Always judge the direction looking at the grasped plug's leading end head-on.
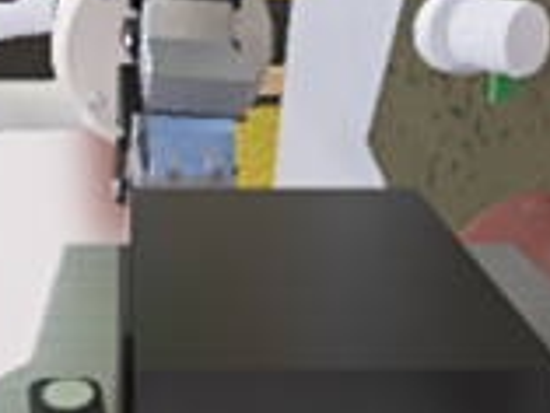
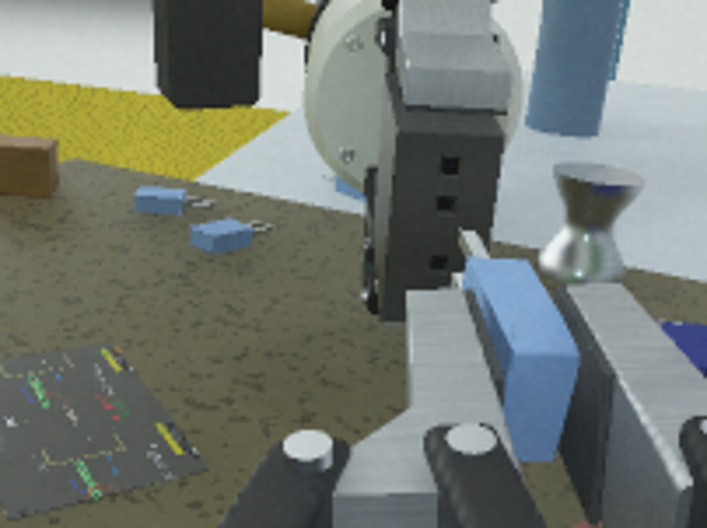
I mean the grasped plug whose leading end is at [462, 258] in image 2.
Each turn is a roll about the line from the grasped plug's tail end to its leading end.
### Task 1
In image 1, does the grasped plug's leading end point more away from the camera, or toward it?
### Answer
Toward
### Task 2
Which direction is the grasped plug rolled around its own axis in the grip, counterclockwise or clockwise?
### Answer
Counterclockwise
